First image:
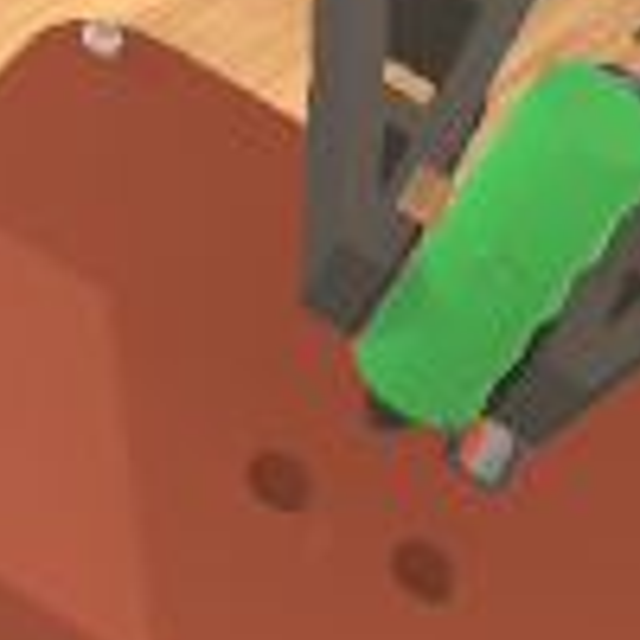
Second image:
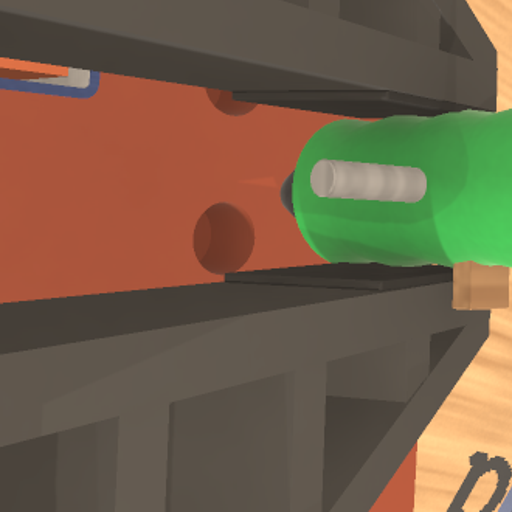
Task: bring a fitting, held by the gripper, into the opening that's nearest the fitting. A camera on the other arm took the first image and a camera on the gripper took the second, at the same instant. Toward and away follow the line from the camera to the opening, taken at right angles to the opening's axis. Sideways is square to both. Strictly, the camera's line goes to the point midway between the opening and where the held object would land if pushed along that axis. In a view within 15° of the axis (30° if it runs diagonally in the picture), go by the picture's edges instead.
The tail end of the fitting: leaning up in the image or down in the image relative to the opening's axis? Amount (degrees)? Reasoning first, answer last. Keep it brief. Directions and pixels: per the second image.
Tip at [296, 193]
20 mm back along its center line: [473, 189]
If it were straight, that would be at [471, 199]
The difference has a component of 10.1 px up in the image
At about 13.75 px/mm, that's 10.1 / 13.75 = 0.7 mm
Its tail end leans asin(0.7 / 20) = 2° that way, so its tip points down in the image
Final answer: Up, 2°

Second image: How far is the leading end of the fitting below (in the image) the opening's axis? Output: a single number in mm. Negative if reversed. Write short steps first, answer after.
Tip at [296, 193], opening at [224, 238]
Gap along the axis ≈ 10.9 mm
Pushed straight in, it lands at [217, 191]
Its miss has a component of 46.7 px up in the image
Scale that way ≈ 11.27 px/mm
Offset = 46.7 / 11.27 = 4.1 mm
Final answer: -4.1

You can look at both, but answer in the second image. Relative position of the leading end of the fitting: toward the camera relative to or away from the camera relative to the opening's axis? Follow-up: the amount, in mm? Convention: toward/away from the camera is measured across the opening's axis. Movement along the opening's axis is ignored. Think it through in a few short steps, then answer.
The second image: tip at [296, 193], opening at [224, 238]
The first image: tip at [381, 418], opening at [281, 481]
Let g be the gap along the axis, d the offset away from the second image's camera, and s the offset downward in the second image
s ≈ -4.1 mm
In the second image it looks 5.3 mm out along the axis: 0.58 g + 0.81 d + 0.03 s = 5.3
In the first image it looks 8.7 mm out along the axis: 0.72 g - 0.69 d - 0.02 s = 8.7
Solving: g = 10.9 mm, d = -1.1 mm
Final answer: Toward, 1.1 mm

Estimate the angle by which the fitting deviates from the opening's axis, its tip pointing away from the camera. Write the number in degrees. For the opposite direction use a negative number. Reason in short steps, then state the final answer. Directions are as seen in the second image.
If it were straight, the fitting would be seen about 38° from end-on
It's seen about 39° from end-on
Its tail end leans 39 - 38 = 1° away from the camera, so its tip points toward the camera
Final answer: -1

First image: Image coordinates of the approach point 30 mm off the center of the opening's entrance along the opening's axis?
[436, 236]

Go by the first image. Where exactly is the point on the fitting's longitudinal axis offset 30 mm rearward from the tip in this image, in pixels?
[565, 166]

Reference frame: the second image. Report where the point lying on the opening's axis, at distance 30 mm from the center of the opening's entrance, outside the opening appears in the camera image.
[469, 255]

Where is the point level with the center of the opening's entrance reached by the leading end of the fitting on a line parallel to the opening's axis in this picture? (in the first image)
[326, 499]
